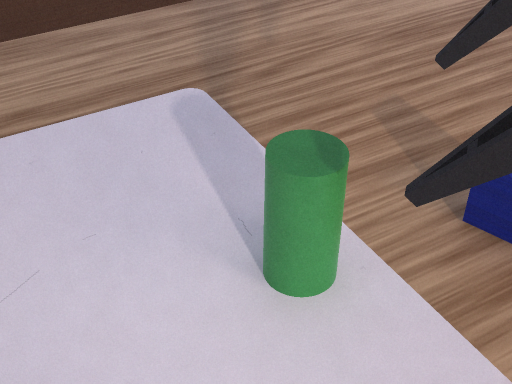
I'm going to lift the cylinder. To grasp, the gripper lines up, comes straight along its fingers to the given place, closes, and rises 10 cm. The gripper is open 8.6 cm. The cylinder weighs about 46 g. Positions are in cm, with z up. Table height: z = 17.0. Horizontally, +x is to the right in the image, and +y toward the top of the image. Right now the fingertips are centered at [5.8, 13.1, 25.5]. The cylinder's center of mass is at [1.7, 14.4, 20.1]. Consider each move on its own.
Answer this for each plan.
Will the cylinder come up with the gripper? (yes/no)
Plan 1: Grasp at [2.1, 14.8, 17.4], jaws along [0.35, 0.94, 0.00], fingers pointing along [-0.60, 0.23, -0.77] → yes
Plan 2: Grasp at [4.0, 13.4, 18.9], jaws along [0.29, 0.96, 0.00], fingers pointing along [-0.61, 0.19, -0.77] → no
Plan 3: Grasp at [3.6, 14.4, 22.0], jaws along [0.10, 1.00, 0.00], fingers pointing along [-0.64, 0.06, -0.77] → no
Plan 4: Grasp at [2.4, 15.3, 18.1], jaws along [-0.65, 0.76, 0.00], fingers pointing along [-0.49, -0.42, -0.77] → no
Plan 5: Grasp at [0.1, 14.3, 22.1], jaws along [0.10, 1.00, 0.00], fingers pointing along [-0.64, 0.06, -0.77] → yes
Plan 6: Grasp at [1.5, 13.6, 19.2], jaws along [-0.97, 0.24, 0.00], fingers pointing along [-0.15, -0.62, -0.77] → yes
